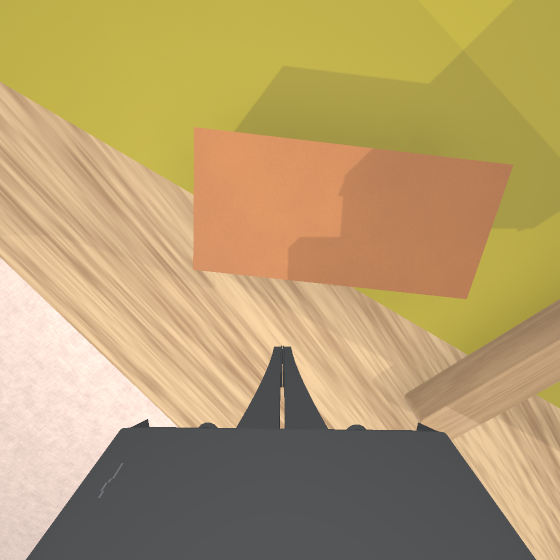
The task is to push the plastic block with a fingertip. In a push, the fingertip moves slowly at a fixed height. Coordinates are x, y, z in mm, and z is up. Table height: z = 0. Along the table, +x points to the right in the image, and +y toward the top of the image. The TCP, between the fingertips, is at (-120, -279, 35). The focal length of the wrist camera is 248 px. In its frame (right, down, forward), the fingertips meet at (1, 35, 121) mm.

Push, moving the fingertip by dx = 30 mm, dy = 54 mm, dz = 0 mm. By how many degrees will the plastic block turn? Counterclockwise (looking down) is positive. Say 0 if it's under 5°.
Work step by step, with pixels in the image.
The push goes from (282, 352) to (353, 240).
In the image, it goes mostly up.
The center of mass is at (333, 218). Projected to the push's height, it's at (340, 220).
The push's line passes right of the center of mass.
Pushing up, right of the center of mass, turns it counterclockwise.
Answer: 13

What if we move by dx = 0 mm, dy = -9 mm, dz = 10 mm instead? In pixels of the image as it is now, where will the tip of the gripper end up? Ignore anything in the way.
(282, 381)
